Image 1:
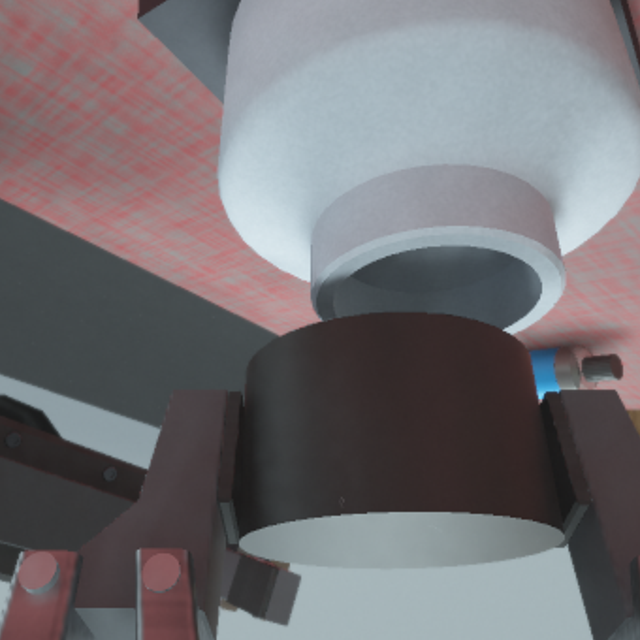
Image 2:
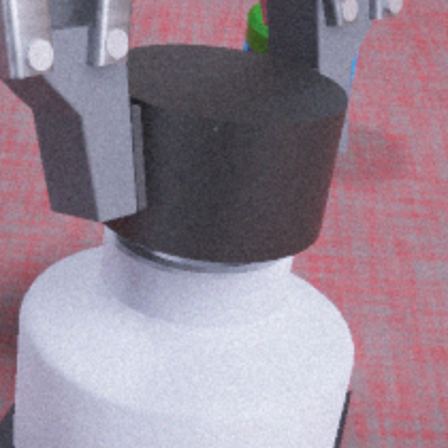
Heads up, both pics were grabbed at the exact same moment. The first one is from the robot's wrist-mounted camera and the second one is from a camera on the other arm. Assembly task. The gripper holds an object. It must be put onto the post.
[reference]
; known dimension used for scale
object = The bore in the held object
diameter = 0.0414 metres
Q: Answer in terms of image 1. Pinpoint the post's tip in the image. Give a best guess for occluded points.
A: (435, 302)

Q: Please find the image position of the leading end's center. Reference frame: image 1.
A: (385, 376)

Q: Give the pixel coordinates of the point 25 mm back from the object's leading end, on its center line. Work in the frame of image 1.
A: (396, 537)

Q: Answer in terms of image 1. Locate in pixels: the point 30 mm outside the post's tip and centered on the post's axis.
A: (455, 493)

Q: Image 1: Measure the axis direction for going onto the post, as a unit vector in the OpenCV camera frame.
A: [0.02, -0.86, 0.51]

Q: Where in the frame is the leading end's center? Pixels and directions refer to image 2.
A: (204, 209)

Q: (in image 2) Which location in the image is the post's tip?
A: (200, 229)

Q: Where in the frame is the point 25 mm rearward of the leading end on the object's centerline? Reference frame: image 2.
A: (223, 86)

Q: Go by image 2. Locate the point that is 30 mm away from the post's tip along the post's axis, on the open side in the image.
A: (220, 92)

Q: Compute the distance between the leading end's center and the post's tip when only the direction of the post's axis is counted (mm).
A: 9.6 mm

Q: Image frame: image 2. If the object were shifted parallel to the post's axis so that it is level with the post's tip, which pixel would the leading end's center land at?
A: (198, 253)

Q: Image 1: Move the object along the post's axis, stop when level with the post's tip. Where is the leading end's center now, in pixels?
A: (382, 323)

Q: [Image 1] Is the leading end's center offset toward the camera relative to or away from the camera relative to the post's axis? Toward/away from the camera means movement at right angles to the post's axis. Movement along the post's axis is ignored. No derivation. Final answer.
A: away

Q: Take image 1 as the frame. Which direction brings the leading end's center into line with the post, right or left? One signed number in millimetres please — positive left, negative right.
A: -8.9

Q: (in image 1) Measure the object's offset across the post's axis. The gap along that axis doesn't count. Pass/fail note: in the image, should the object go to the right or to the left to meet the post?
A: To the right

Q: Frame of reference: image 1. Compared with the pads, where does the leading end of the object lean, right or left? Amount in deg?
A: left, 1°

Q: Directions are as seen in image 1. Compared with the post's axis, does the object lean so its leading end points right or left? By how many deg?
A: left, 1°

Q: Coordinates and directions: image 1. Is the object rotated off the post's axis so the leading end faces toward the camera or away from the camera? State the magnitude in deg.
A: 0°
